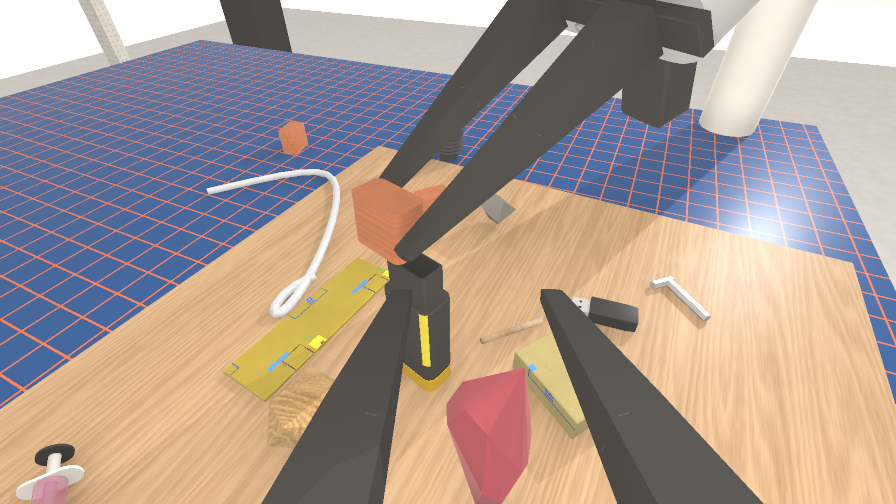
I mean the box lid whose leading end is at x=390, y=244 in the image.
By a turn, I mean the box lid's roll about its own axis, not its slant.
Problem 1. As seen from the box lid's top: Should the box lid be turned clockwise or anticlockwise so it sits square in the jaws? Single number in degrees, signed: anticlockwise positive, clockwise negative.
-19
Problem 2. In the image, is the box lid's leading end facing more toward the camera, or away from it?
away
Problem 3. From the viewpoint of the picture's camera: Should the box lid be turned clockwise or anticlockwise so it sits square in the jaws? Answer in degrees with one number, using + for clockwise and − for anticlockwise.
19
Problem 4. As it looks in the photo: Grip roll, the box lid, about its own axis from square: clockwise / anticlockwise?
anticlockwise
